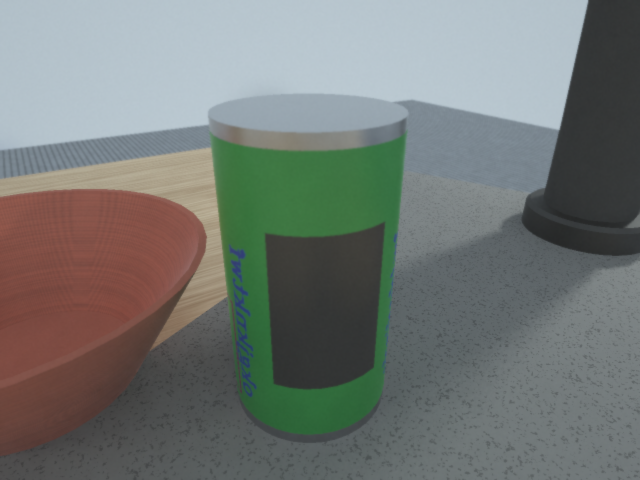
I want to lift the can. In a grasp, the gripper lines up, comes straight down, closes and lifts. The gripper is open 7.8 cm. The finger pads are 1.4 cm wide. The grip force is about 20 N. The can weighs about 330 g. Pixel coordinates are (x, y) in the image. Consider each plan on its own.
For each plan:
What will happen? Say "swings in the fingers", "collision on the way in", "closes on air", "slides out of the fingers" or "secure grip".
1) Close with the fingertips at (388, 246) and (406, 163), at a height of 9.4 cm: slides out of the fingers
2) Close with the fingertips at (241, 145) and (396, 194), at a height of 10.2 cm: secure grip
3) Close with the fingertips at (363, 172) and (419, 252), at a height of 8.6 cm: slides out of the fingers
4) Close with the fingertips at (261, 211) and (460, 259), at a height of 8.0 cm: collision on the way in
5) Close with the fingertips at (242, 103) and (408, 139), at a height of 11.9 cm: secure grip
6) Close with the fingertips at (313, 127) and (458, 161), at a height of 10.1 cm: closes on air
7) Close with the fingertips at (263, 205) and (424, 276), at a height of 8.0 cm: collision on the way in
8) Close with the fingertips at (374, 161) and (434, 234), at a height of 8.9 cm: slides out of the fingers
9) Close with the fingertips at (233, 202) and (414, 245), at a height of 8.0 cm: secure grip
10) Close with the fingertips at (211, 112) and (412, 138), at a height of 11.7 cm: secure grip
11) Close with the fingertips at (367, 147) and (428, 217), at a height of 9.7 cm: slides out of the fingers
